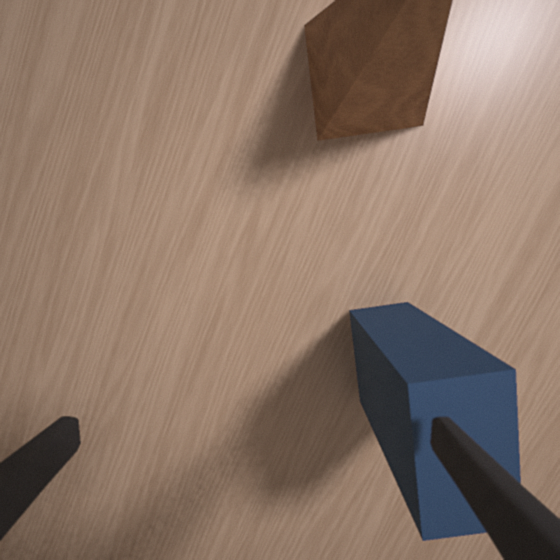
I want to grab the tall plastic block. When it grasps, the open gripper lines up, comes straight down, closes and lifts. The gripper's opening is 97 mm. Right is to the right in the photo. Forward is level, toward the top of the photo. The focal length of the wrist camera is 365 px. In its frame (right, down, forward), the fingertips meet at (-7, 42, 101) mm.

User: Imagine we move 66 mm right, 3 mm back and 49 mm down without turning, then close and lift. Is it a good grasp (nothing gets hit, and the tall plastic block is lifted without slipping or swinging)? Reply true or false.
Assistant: true
